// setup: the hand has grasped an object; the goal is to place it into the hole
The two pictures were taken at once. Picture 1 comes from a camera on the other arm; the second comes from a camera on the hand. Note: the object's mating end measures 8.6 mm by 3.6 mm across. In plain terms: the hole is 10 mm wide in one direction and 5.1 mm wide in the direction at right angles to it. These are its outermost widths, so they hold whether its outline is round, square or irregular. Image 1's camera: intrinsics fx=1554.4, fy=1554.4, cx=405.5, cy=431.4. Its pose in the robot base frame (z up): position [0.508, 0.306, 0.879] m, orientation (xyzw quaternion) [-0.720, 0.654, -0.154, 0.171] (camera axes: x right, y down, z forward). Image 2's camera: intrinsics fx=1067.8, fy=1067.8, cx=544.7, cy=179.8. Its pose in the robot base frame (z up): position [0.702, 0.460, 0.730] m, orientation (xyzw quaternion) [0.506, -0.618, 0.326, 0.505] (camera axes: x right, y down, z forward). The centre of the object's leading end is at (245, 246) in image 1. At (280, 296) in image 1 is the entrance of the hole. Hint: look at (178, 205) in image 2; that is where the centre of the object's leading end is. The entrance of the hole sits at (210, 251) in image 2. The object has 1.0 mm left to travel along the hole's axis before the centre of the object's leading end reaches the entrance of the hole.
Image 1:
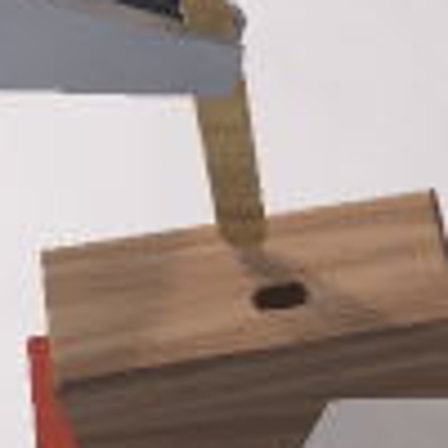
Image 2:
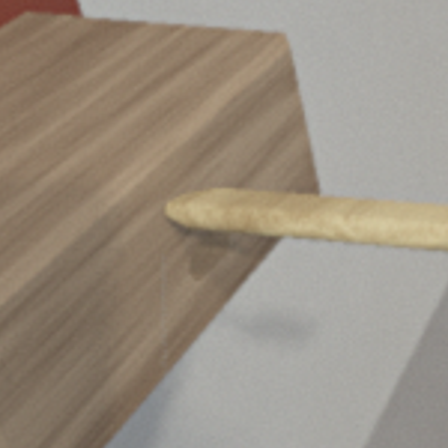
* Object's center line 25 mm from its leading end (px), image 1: (229, 155)
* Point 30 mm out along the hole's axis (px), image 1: (266, 197)
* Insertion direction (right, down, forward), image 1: [0.00, 0.45, 0.89]
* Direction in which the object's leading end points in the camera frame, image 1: [0.01, 0.49, 0.87]
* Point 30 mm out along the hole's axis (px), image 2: (410, 280)
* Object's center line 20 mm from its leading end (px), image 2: (315, 217)
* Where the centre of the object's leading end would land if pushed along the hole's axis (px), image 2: (171, 204)
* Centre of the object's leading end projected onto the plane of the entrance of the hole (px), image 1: (245, 249)

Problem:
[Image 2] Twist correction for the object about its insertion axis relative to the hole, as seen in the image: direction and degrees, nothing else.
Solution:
counterclockwise 13.6°

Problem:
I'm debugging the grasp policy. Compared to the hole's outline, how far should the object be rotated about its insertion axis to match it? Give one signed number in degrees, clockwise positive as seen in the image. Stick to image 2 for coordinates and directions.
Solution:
-13.6°

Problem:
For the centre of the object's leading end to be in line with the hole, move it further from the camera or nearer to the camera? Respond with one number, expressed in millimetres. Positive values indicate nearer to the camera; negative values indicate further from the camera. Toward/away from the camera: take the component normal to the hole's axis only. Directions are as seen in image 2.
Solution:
-10.5

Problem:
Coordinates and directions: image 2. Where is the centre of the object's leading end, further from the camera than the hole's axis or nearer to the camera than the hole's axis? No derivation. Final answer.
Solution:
Nearer

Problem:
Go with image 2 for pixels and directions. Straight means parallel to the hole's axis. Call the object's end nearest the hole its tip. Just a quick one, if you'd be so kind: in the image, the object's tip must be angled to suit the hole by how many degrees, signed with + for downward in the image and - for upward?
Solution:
-2.4°

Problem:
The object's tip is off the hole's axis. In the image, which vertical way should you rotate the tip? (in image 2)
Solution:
Up

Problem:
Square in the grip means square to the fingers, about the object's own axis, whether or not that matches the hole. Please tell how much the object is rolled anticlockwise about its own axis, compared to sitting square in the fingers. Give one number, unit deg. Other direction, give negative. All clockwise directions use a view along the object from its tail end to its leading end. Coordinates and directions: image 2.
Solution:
-4.5

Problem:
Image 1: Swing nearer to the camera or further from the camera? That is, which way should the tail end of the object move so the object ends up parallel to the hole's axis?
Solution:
Nearer

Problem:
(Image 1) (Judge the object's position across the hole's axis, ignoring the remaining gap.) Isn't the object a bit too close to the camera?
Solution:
No

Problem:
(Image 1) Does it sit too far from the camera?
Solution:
Yes.
